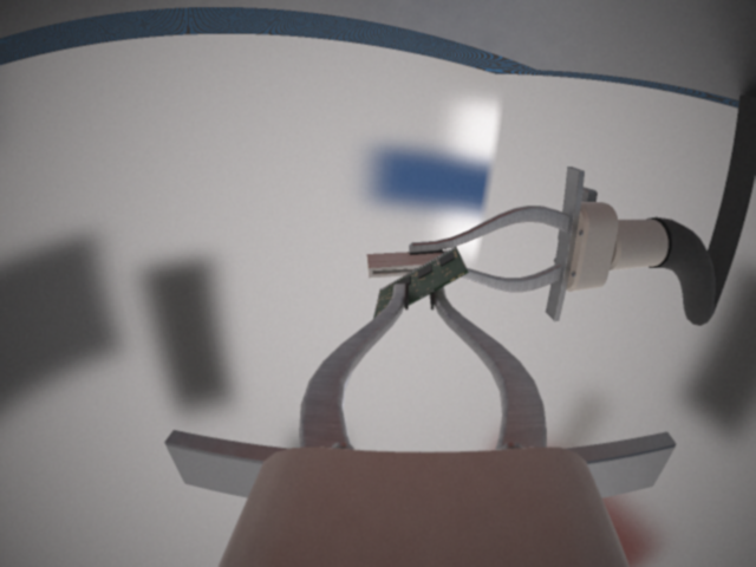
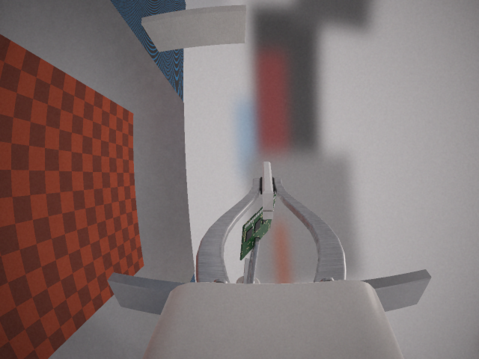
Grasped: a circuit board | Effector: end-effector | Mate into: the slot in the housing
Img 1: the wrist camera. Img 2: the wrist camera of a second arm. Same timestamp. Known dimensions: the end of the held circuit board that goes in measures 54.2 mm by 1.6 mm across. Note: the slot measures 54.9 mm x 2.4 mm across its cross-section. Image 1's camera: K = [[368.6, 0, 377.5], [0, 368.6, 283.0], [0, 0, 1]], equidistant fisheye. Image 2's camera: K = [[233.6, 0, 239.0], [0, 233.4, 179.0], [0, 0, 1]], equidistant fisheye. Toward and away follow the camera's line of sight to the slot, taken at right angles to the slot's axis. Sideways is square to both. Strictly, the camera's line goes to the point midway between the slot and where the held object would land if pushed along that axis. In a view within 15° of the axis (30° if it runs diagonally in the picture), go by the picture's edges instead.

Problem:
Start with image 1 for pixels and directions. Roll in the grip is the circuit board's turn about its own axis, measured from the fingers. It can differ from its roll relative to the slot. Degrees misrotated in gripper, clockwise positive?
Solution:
-31°
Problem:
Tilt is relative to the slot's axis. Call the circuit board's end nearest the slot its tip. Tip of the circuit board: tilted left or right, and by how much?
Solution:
Right by 6°
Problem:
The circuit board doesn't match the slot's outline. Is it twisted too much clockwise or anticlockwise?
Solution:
anticlockwise
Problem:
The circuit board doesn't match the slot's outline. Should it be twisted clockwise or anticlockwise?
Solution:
clockwise
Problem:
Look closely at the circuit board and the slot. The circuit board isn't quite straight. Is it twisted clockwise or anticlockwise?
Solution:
anticlockwise
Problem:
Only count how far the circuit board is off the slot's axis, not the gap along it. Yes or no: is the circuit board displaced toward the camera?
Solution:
Yes
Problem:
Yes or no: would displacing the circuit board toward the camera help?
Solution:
No
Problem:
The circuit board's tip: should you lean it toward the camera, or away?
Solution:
toward
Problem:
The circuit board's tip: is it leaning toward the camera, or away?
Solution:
away
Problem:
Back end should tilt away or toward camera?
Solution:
away
